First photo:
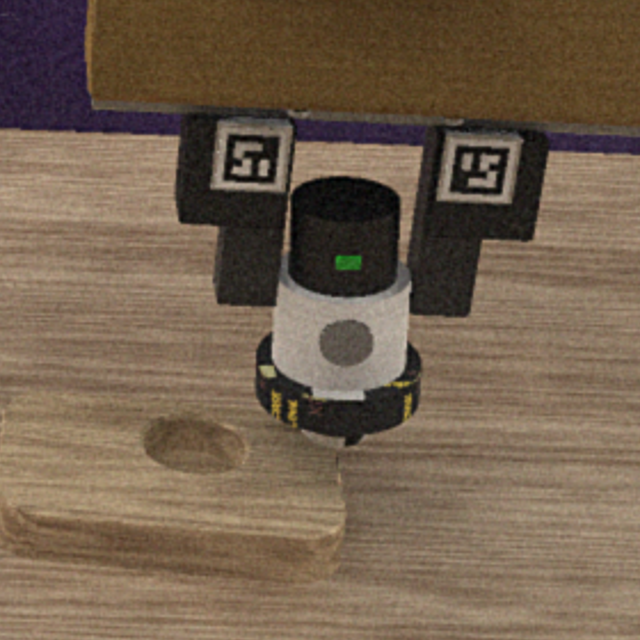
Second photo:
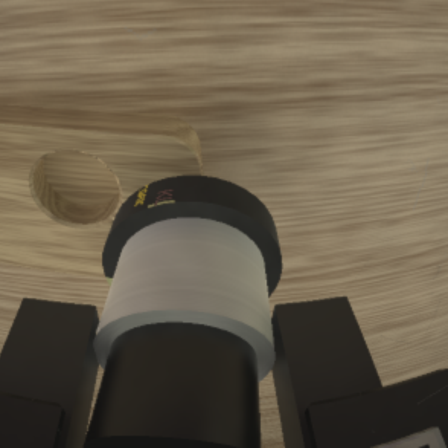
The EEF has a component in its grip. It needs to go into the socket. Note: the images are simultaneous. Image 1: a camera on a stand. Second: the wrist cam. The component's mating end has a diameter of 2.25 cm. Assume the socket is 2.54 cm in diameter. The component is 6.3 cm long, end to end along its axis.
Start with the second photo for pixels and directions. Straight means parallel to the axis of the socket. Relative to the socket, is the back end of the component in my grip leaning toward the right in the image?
No
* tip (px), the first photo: [334, 430]
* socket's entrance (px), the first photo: [194, 443]
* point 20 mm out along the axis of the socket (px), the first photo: [202, 374]
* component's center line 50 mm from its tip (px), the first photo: [343, 248]
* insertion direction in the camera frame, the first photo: [-0.03, 0.91, 0.42]
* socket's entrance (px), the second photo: [74, 191]
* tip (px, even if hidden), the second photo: [195, 218]
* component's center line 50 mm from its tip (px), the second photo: [179, 394]
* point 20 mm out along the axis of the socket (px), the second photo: [55, 238]
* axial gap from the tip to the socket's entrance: 7.5 mm
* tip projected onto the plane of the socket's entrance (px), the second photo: [195, 201]
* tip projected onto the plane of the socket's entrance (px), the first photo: [331, 456]
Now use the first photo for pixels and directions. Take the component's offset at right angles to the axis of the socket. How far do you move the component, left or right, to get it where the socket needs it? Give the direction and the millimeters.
33.3 mm left
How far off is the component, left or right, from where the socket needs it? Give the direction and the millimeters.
33.3 mm right
